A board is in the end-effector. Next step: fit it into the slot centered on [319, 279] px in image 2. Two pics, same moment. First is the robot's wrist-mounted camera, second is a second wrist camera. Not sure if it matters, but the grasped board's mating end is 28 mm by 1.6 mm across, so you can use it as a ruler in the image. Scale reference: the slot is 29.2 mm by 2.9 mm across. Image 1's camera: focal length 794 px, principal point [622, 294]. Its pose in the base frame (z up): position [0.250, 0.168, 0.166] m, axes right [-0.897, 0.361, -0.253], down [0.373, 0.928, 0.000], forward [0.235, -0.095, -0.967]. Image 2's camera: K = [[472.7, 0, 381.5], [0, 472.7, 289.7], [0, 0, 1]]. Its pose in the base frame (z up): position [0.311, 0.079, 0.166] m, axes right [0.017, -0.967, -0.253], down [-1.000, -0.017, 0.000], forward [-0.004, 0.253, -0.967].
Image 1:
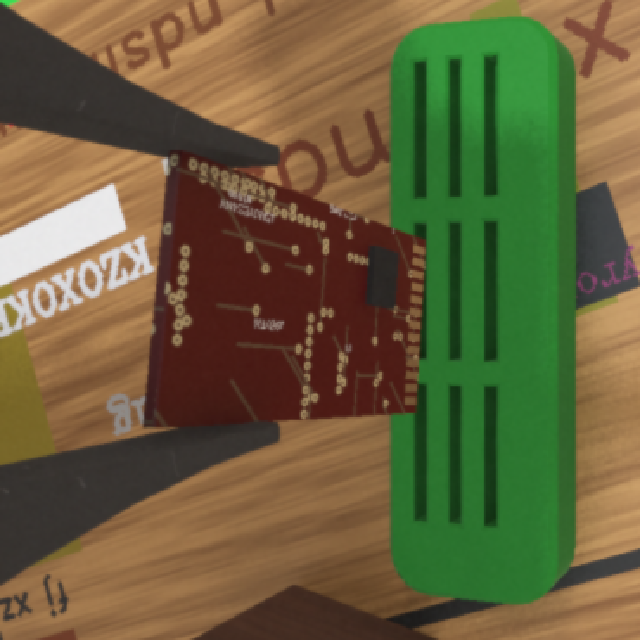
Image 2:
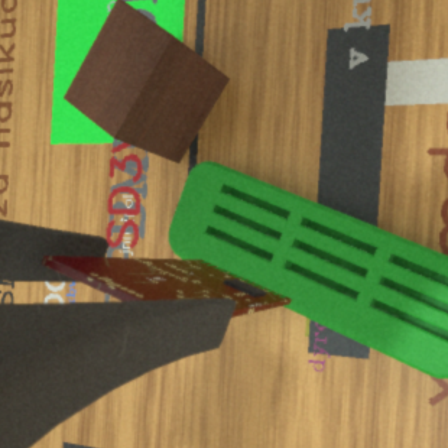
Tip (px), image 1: [417, 325]
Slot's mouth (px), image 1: [489, 291]
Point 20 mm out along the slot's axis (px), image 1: [444, 290]
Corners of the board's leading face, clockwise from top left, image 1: [417, 240], [426, 240], [416, 413], [407, 412]
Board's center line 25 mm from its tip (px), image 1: [322, 311]
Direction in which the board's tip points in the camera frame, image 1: [0.25, 0.12, 0.96]
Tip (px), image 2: [245, 281]
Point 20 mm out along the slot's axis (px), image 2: [295, 278]
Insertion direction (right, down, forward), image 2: [0.25, 0.00, 0.97]
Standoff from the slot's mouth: 37 mm
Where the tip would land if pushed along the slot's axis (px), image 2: [301, 283]
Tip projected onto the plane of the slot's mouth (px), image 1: [507, 318]
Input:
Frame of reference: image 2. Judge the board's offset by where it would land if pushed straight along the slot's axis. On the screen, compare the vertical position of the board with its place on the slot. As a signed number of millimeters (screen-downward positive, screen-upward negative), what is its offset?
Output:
+2 mm
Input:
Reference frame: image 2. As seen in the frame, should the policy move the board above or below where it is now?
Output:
Above
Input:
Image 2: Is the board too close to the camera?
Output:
No.
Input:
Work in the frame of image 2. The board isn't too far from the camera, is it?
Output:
Yes, it is.
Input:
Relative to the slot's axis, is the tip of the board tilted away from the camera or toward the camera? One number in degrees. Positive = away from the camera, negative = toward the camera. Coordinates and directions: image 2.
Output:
6.1
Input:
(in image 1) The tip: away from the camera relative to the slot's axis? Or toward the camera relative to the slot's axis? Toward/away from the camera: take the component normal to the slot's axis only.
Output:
Toward
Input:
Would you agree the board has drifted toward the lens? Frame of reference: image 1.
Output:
Yes
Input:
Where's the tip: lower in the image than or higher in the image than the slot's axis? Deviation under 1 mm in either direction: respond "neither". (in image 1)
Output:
Lower
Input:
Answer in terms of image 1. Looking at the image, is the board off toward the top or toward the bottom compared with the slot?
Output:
It's off toward the bottom of the image.
